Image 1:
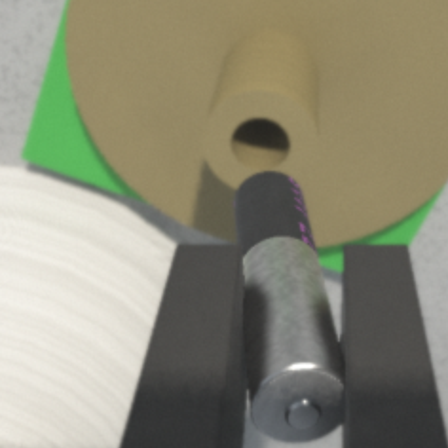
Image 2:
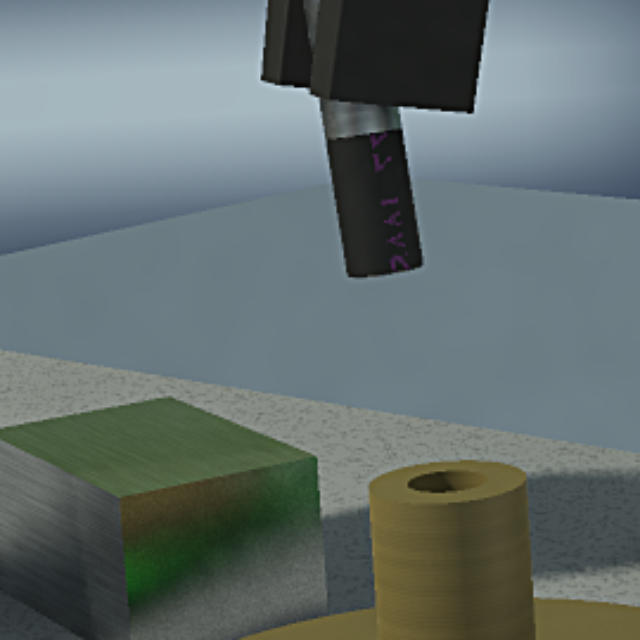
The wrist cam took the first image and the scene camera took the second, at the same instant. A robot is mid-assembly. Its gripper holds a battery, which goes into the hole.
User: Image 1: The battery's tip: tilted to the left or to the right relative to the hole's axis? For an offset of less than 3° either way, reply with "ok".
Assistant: Left

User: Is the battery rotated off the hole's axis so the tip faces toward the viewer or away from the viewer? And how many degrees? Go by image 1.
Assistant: Away, 4°

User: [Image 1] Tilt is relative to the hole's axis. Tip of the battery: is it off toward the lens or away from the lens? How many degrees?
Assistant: Away from the lens, 4°

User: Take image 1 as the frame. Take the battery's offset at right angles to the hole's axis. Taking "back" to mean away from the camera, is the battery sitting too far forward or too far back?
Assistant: too far forward
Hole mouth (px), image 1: x=260, y=144
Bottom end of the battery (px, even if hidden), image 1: x=268, y=200
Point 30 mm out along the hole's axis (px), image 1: x=247, y=233
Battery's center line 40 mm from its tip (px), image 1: x=297, y=381
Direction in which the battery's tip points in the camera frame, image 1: [-0.15, -0.45, 0.88]
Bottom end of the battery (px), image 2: x=385, y=272
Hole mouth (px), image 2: x=447, y=481
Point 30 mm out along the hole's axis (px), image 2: x=434, y=269
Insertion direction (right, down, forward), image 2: [0.04, 0.98, 0.20]
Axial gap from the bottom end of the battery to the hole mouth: 29.8 mm
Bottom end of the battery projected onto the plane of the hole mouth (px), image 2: x=399, y=482
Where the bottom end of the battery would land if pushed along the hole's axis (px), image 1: x=277, y=116

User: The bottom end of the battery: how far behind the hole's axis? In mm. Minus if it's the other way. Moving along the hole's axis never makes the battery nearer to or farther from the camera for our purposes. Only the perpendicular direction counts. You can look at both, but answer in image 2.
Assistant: 1.1
